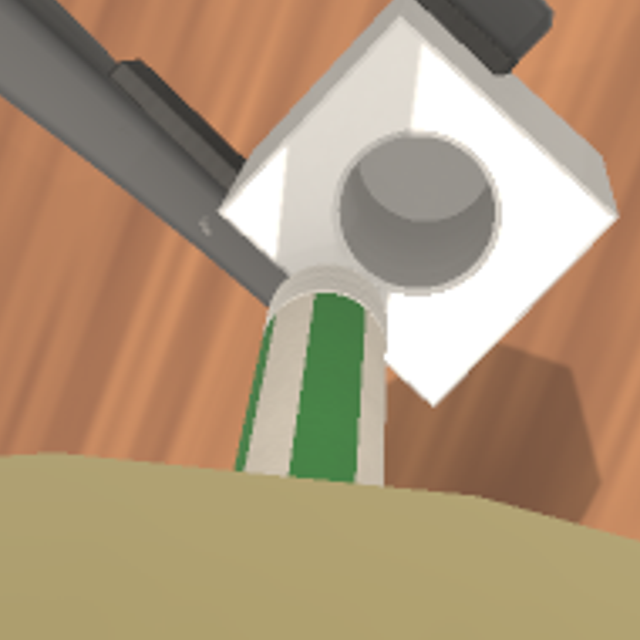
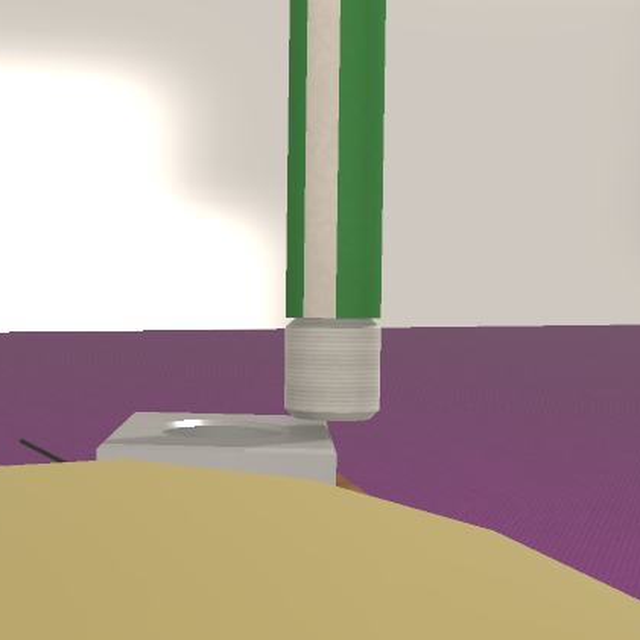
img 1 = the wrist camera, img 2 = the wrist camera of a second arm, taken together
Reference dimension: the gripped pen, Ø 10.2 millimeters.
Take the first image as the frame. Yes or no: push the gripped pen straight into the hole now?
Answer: No. Swing the gripped pen's rear end 2.0° left, pivoting on its leading end. Move the gripped pen 7.5 mm right and 9.0 mm toward the top of the picture. Then guide it straight in.
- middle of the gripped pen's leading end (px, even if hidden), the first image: (327, 319)
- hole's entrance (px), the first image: (416, 213)
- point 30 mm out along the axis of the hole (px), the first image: (404, 294)
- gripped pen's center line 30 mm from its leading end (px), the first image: (314, 425)
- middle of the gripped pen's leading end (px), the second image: (331, 417)
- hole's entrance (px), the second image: (222, 428)
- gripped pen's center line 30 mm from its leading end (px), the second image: (335, 135)
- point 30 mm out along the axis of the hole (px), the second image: (227, 145)
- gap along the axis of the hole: 1.4 mm
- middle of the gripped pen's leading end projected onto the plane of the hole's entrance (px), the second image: (331, 430)
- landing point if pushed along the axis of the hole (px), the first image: (328, 315)

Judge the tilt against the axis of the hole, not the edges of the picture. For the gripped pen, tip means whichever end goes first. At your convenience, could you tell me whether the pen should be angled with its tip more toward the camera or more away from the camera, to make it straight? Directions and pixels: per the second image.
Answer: Away

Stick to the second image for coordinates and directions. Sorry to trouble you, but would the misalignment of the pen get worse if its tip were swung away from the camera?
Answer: No
